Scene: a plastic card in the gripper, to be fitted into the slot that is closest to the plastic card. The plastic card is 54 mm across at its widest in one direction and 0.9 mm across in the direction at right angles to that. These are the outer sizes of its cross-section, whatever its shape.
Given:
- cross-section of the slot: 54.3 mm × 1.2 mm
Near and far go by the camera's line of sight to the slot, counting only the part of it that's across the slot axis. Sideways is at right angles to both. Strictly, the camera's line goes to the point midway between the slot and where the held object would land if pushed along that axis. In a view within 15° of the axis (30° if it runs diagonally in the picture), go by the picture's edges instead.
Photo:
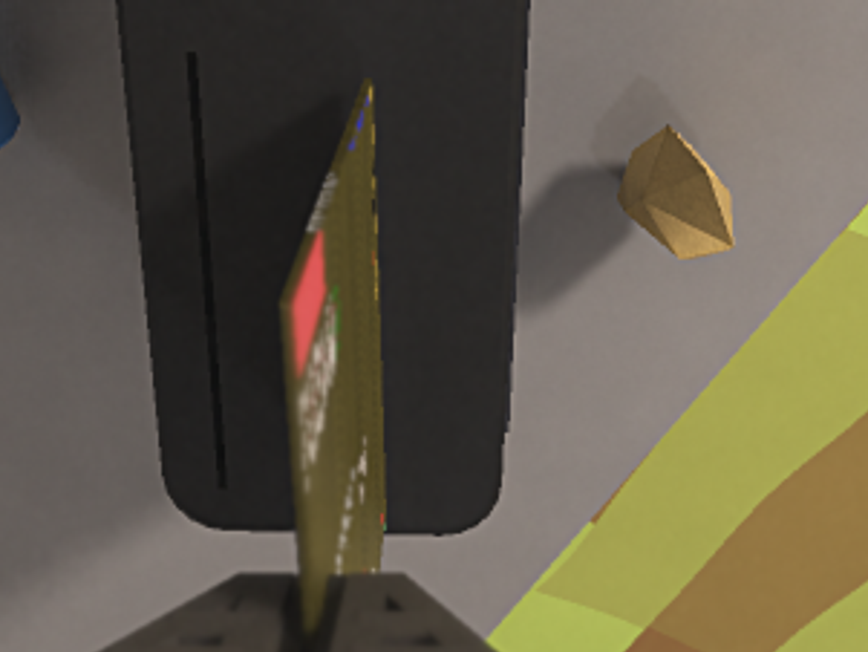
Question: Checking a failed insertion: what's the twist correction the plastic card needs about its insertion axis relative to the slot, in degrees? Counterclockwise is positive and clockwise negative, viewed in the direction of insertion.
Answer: -2°

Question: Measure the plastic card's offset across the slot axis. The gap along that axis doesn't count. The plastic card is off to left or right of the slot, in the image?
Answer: Right

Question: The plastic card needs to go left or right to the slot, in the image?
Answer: Left
